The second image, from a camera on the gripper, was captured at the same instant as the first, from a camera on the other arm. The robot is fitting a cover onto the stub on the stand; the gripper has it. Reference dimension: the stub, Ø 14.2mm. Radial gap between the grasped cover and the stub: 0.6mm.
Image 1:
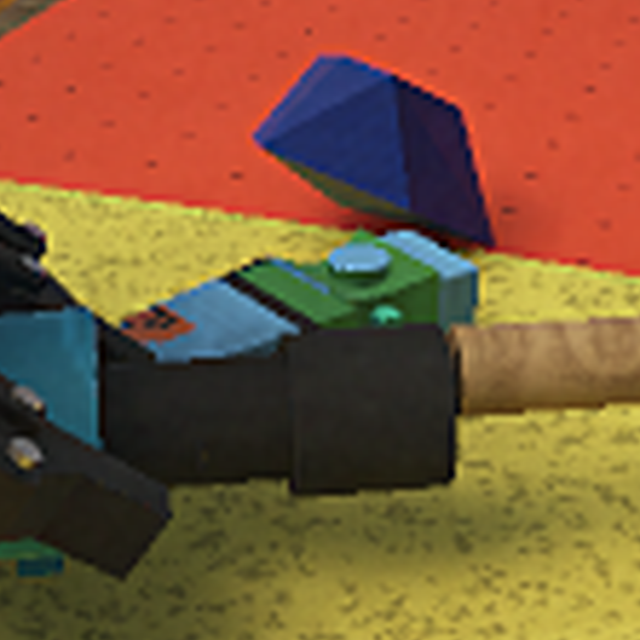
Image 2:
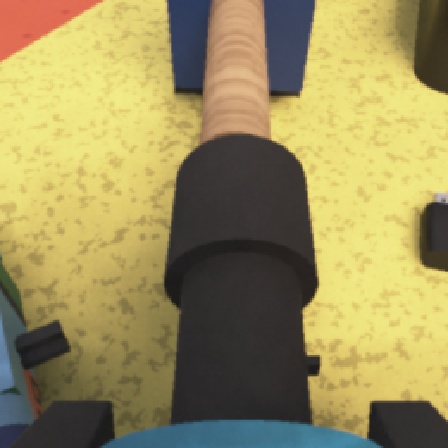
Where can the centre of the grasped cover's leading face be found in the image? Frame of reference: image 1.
(442, 404)
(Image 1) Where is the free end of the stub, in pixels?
(454, 372)
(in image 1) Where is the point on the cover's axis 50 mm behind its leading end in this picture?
(118, 428)
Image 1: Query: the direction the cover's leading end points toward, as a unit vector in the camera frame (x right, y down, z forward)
[0.98, -0.08, 0.17]
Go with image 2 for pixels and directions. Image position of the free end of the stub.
(235, 161)
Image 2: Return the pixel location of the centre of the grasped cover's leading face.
(241, 187)
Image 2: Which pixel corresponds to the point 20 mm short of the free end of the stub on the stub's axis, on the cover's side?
(234, 241)
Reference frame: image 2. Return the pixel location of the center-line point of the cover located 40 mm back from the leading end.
(241, 377)
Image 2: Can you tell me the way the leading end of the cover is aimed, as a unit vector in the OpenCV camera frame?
[0.00, -0.81, 0.59]
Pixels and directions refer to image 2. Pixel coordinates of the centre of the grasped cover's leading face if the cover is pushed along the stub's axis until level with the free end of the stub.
(241, 180)
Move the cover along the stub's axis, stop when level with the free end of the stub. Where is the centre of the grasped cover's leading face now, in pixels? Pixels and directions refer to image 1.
(454, 403)
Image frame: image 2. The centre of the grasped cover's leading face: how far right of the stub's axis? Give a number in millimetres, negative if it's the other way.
1.2
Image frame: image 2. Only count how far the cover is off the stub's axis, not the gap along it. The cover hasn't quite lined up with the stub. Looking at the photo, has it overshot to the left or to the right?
It has overshot to the right.
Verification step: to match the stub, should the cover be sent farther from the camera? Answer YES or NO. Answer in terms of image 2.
NO
